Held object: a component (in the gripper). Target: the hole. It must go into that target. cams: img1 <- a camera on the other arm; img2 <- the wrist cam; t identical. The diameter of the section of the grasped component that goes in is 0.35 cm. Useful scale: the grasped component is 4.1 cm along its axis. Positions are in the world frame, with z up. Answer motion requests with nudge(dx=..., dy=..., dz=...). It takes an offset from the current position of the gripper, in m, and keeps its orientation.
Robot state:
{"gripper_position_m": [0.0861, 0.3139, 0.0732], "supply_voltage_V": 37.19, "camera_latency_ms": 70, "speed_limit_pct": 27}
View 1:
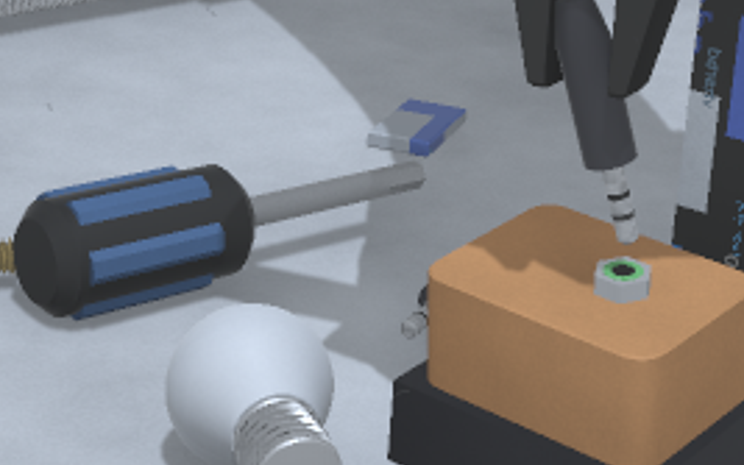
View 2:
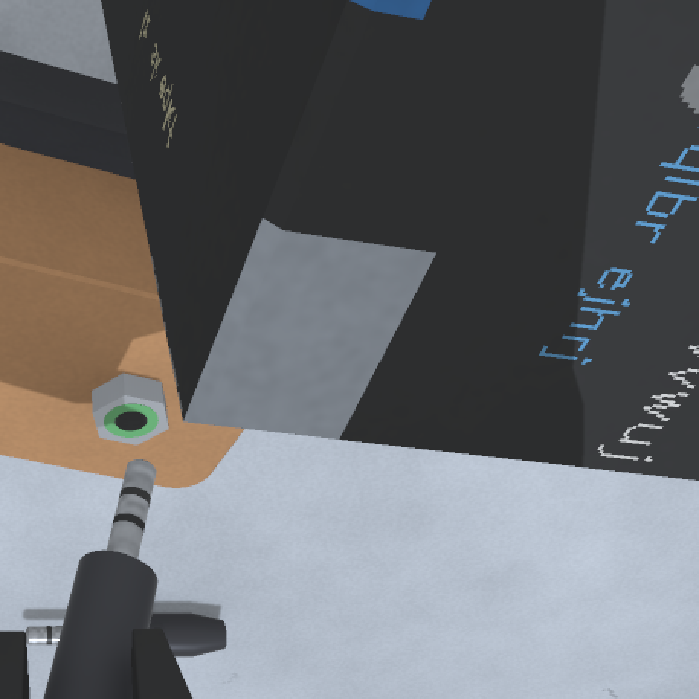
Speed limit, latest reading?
27%
